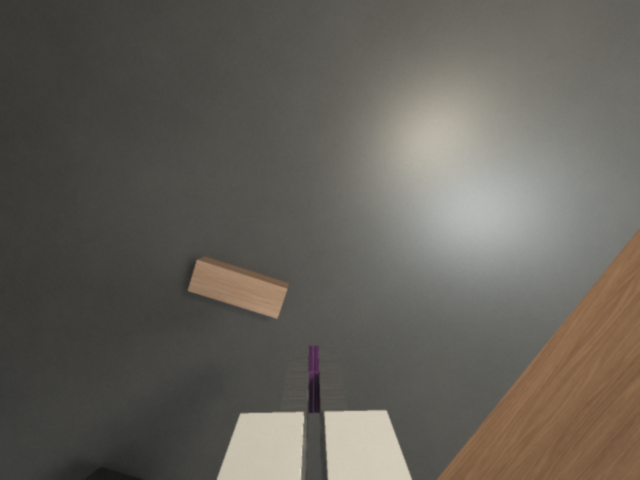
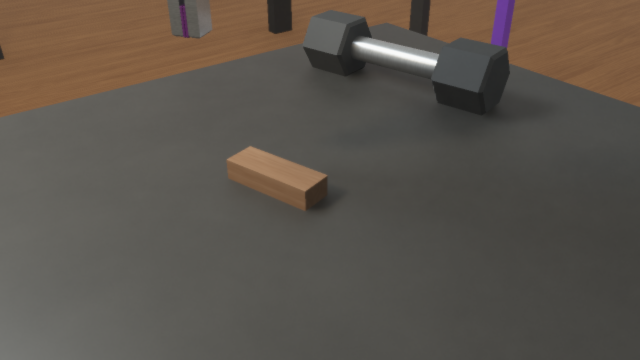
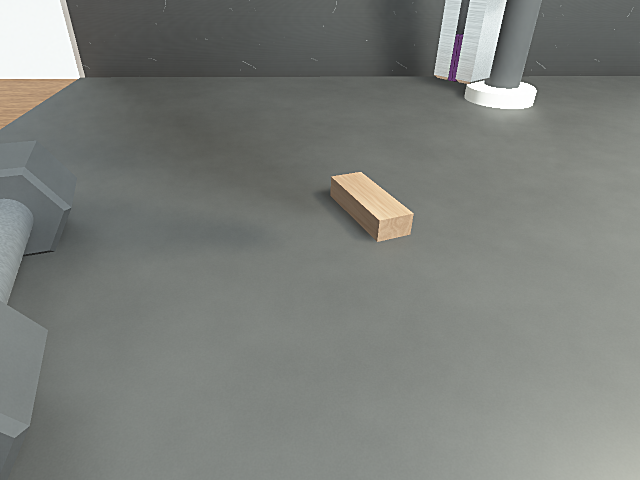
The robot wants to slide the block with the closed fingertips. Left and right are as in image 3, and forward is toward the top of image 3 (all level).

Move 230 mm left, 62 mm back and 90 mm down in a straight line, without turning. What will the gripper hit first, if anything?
The dumbbell
